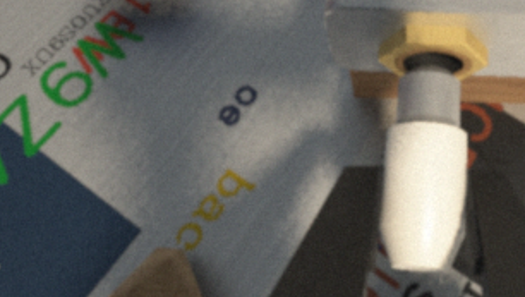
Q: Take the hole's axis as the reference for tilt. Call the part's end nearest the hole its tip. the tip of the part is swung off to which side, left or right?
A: right
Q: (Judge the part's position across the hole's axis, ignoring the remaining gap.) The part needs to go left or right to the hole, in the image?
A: Right
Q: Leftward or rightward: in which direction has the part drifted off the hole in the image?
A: Leftward
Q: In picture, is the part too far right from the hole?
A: No
